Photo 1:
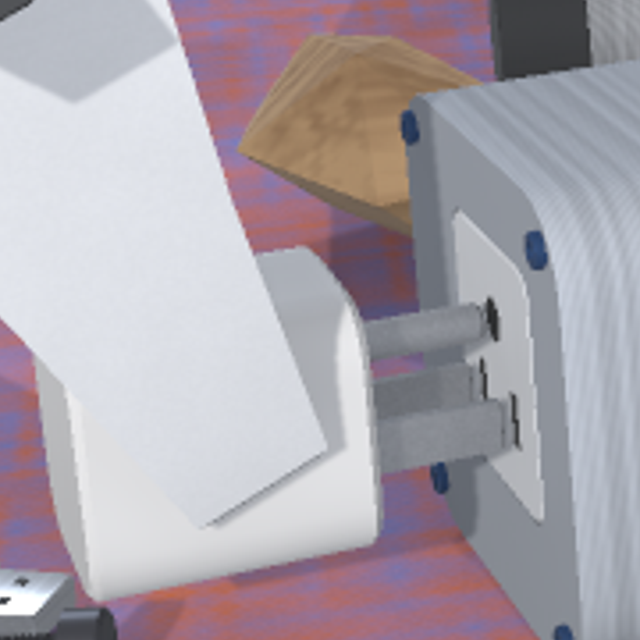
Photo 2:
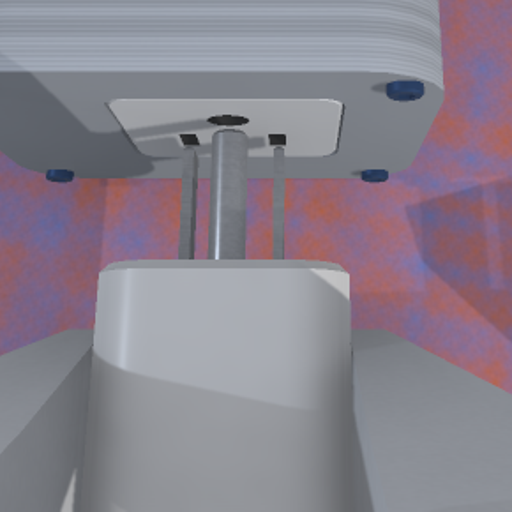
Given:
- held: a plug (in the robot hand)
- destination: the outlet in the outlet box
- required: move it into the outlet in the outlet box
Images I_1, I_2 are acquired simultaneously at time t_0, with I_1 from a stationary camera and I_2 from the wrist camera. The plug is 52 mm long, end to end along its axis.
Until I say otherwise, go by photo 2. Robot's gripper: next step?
It's lined up and straight, so slide it straight in.
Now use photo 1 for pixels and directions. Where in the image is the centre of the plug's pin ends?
(484, 365)
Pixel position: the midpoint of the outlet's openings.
(496, 363)
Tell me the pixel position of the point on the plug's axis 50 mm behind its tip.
(74, 444)
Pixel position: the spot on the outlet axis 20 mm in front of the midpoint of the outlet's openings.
(338, 394)
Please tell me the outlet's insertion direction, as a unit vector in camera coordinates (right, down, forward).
[0.93, -0.15, 0.33]
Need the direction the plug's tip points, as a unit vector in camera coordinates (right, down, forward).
[0.93, -0.15, 0.33]
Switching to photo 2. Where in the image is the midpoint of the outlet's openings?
(231, 131)
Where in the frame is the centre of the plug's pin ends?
(233, 142)
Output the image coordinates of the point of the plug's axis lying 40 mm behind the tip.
(224, 464)
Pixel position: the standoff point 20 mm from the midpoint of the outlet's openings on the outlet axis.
(226, 280)
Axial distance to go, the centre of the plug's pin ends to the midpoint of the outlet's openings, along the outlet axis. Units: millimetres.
1.7 mm
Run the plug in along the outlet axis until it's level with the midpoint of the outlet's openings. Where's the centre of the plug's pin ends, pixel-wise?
(233, 131)
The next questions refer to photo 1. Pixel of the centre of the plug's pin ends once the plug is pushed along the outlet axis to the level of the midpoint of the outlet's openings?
(497, 363)
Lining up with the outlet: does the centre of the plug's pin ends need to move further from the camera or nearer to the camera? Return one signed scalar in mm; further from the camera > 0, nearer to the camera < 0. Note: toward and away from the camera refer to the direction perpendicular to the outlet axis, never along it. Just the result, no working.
0.4
